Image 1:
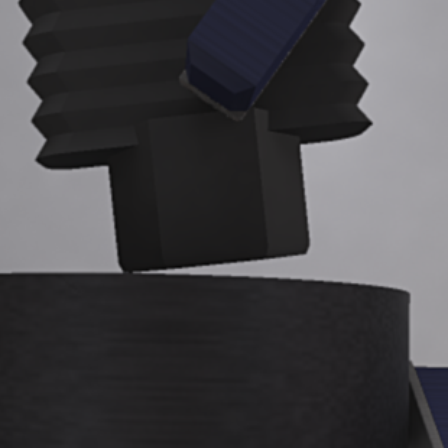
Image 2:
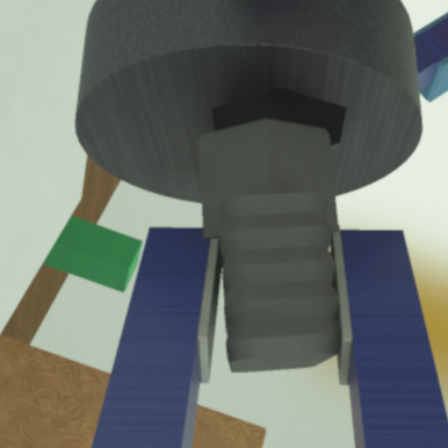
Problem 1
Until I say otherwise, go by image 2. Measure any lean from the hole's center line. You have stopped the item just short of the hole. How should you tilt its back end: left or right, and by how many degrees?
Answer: Left, 4°

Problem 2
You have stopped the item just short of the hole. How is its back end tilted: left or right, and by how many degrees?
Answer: Right, 4°

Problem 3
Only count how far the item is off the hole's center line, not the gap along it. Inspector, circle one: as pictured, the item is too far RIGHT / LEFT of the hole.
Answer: Left

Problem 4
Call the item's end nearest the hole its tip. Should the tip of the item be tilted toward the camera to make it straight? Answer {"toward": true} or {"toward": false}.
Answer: {"toward": false}

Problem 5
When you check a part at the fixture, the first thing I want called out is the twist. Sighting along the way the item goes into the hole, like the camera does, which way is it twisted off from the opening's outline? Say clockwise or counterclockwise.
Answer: clockwise

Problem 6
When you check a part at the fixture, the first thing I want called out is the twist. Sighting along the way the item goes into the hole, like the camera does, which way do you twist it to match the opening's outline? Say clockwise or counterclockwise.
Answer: counterclockwise
